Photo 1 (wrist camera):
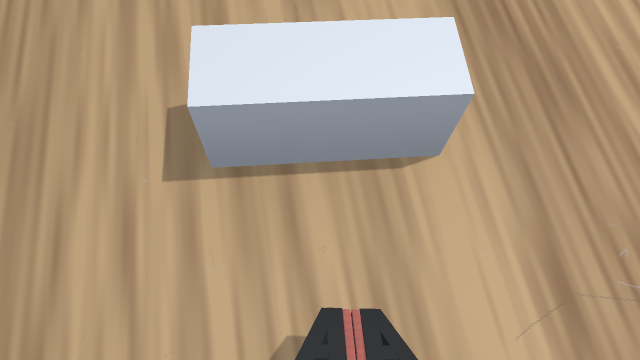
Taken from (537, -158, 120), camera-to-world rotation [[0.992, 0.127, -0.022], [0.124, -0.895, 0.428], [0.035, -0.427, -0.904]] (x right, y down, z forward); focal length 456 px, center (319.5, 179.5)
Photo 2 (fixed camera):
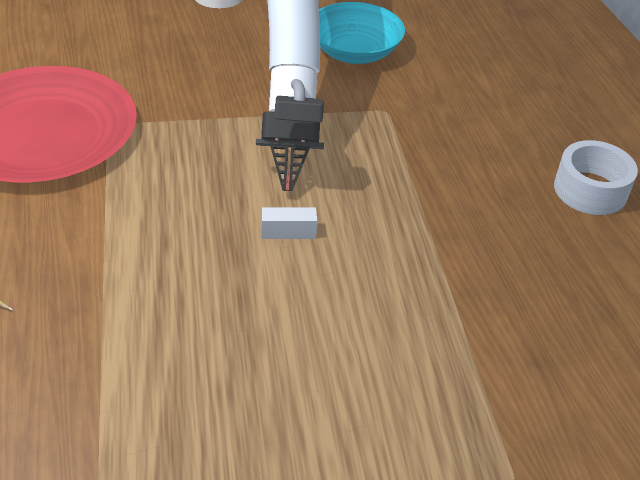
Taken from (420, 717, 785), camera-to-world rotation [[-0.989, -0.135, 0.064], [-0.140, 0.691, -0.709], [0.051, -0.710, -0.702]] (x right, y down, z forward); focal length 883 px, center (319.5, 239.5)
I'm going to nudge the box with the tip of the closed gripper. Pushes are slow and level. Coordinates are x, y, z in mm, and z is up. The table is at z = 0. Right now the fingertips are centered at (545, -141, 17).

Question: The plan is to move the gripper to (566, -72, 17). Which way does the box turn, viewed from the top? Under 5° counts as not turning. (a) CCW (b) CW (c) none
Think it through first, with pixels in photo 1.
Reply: The push goes from (350, 318) to (447, 76).
In photo 1, it goes mostly up.
The center of mass is at (326, 96).
The push's line passes right of the center of mass.
Pushing up, right of the center of mass, turns it counterclockwise.
Answer: a
